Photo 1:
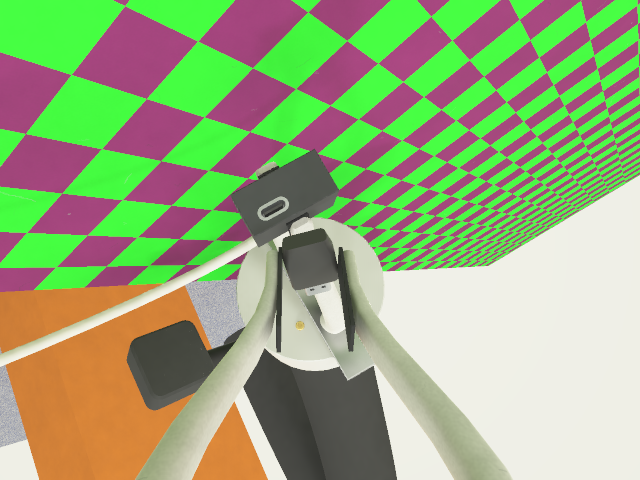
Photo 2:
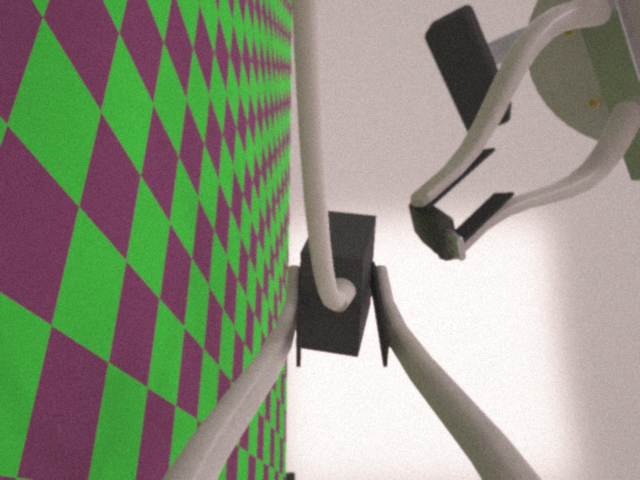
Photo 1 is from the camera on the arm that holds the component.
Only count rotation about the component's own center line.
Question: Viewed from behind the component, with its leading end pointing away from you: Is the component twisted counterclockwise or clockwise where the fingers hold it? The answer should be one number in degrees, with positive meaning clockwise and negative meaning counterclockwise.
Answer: -10
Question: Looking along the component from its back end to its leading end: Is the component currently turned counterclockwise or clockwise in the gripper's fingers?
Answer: Counterclockwise
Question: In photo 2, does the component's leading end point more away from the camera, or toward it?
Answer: Toward
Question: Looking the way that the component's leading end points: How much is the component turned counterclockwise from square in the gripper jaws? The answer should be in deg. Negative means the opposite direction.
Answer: 10
